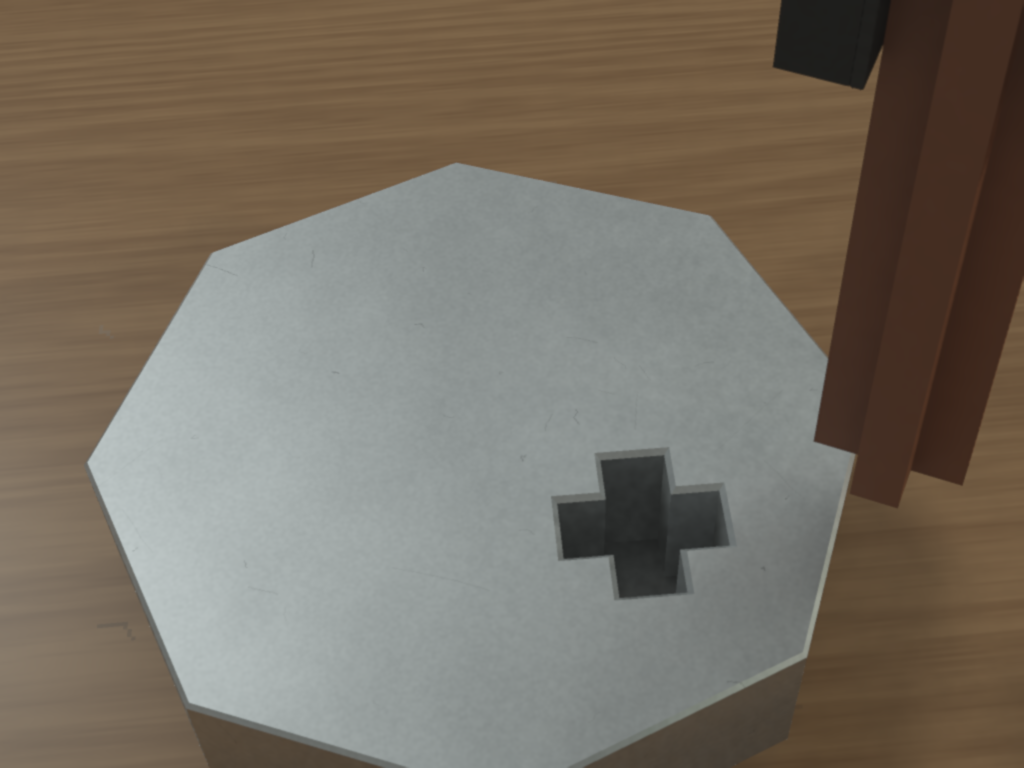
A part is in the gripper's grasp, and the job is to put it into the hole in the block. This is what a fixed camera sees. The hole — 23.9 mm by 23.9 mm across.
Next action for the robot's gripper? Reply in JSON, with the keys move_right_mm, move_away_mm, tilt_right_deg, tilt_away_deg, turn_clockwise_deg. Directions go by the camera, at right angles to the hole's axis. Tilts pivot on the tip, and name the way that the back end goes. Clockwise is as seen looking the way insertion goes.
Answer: {"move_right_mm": -32.8, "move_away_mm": -11.8, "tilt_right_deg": 1, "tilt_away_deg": -4, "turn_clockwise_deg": -28}
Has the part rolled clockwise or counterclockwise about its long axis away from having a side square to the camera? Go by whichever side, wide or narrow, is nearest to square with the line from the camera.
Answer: Clockwise
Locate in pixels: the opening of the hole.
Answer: (642, 521)
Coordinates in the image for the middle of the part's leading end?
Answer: (891, 451)
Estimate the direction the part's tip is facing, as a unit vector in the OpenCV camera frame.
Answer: [0.02, 0.67, 0.74]
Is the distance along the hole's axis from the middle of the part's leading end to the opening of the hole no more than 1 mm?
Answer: No
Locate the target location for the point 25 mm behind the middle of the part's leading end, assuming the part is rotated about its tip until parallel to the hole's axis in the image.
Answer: (922, 335)
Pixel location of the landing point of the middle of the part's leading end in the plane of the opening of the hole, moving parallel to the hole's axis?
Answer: (880, 494)
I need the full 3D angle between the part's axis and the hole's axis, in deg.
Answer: 3.7
